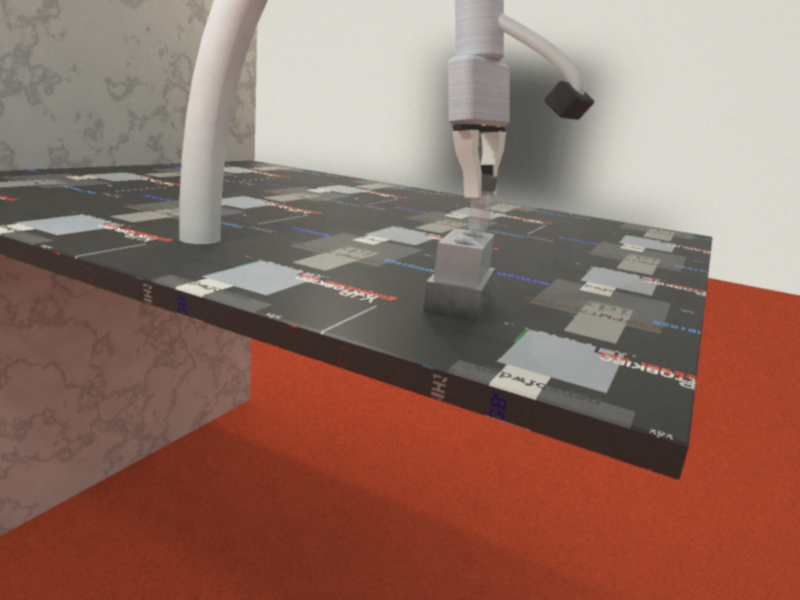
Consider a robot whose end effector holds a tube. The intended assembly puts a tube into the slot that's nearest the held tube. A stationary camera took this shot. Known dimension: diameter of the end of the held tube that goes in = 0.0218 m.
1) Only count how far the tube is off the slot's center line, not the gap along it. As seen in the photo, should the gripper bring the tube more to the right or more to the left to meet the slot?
It should bring it more to the left.
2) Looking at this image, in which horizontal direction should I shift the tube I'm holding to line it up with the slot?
To the left.
